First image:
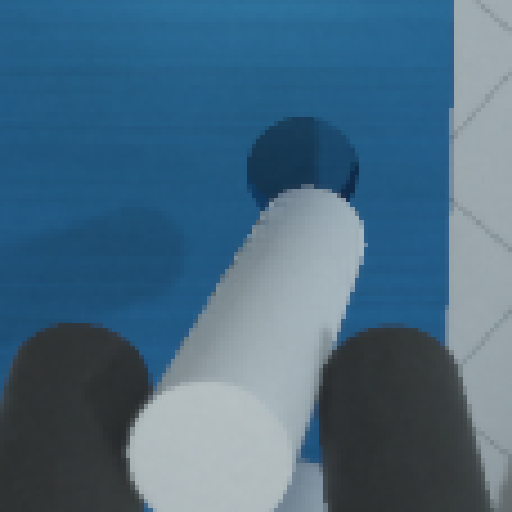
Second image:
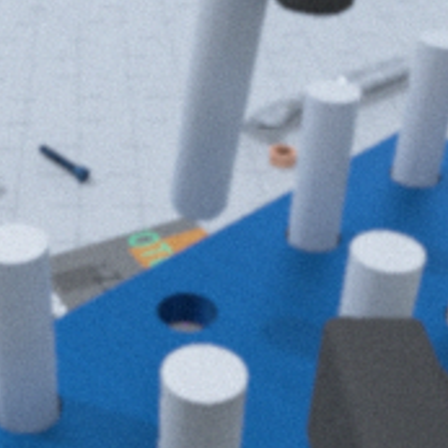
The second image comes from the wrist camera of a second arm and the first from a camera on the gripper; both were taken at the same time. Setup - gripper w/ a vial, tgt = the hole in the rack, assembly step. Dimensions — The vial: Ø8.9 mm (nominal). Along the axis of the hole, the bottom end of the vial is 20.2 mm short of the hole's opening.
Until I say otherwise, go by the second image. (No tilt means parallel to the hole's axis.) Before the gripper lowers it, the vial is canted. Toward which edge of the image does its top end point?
Right

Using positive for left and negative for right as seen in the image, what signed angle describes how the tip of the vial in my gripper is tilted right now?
5°

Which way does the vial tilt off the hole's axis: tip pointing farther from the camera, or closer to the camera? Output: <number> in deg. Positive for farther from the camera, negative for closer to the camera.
6

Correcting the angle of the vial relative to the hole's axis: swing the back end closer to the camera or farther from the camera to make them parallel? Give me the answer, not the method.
farther

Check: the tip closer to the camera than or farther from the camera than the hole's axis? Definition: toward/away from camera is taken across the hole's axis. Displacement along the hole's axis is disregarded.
farther

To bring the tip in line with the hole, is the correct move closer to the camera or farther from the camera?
closer

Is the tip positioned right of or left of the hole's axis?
right
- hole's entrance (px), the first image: (302, 171)
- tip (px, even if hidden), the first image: (310, 238)
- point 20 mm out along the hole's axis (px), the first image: (310, 223)
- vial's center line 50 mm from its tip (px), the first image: (217, 442)
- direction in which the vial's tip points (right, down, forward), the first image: [0.10, -0.04, 0.99]
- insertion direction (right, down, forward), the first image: [-0.04, -0.06, 1.00]
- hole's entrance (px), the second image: (187, 311)
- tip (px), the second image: (197, 204)
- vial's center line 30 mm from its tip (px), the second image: (228, 26)
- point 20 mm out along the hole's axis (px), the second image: (192, 208)
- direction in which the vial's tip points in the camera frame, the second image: [-0.07, 0.74, 0.67]
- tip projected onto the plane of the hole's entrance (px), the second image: (191, 308)
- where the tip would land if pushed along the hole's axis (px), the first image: (302, 183)
